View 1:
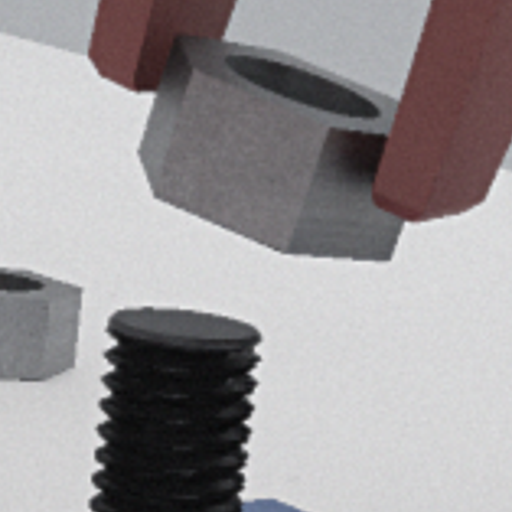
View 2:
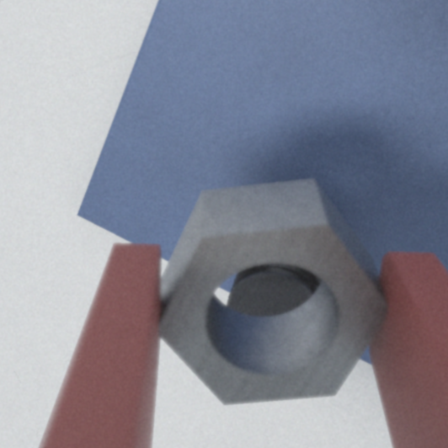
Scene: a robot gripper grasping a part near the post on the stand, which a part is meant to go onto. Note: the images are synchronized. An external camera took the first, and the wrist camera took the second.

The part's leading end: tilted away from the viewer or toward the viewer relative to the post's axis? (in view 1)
away
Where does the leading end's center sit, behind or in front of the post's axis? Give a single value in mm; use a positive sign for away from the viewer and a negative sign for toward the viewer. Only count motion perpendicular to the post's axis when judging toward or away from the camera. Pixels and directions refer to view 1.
13.1
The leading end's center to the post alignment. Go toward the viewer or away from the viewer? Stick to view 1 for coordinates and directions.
toward
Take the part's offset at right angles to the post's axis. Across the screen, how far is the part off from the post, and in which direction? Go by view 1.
6.3 mm to the right
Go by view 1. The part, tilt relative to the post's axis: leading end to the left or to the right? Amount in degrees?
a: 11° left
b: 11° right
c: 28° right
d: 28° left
a
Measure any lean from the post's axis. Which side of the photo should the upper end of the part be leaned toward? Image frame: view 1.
The left.
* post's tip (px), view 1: (186, 322)
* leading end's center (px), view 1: (261, 209)
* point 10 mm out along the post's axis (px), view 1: (197, 223)
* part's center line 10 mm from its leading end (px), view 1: (292, 119)
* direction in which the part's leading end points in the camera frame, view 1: [-0.34, 0.88, 0.34]
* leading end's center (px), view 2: (265, 266)
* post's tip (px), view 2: (272, 316)
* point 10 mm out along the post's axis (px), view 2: (261, 350)
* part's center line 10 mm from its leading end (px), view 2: (270, 305)
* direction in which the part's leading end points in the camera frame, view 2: [0.02, -0.50, 0.86]
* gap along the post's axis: 10.4 mm
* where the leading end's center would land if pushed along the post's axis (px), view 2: (276, 235)
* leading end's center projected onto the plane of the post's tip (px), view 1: (250, 307)
